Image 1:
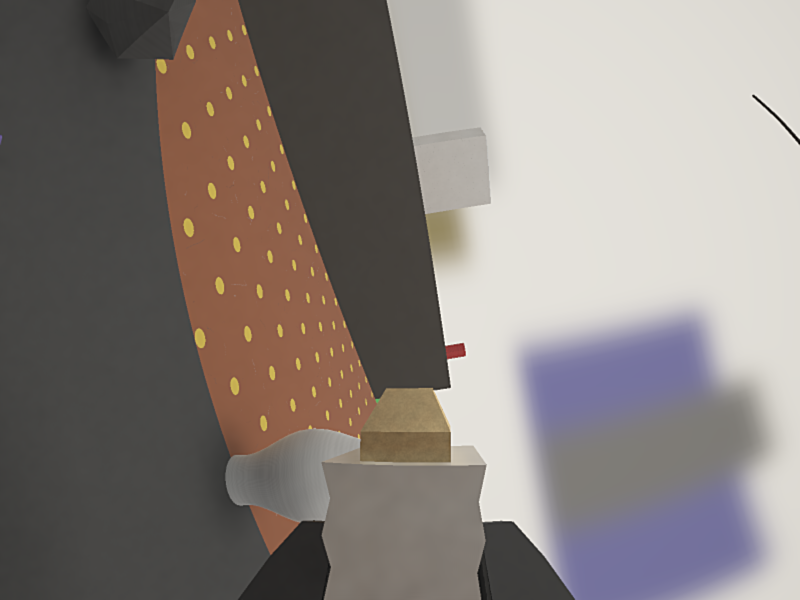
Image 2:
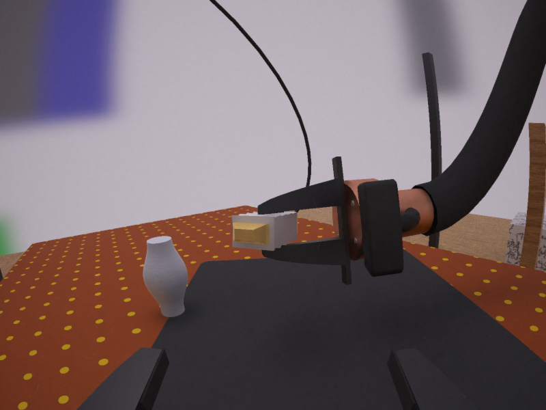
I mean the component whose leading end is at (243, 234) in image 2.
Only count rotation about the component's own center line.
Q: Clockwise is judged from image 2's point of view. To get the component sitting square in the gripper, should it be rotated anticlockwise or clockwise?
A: anticlockwise
